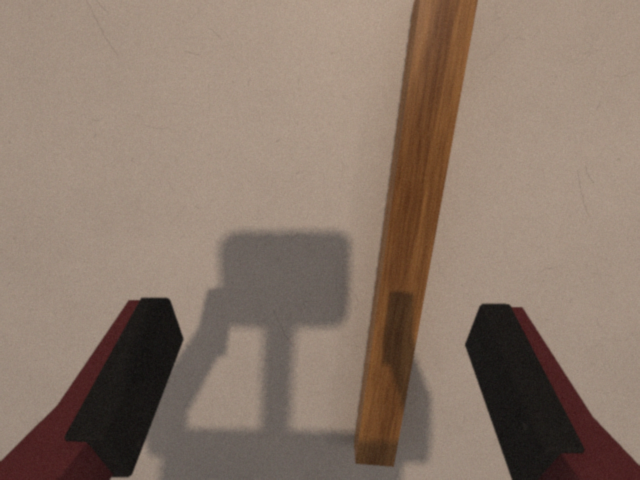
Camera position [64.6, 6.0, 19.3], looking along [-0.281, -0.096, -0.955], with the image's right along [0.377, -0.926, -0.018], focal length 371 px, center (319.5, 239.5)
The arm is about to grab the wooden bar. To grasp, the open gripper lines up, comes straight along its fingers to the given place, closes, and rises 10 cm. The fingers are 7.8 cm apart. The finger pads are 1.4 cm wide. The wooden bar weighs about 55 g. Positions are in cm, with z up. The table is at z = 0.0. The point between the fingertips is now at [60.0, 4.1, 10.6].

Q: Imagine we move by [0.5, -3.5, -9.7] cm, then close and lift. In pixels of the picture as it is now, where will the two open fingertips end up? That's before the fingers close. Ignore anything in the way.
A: [315, 240] and [465, 242]

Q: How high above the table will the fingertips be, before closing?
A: 0.8 cm

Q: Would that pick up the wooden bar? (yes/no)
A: yes

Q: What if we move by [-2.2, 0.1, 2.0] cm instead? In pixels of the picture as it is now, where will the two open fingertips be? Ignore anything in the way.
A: [116, 438] and [454, 446]

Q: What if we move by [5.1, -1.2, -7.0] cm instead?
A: [304, 143] and [494, 146]
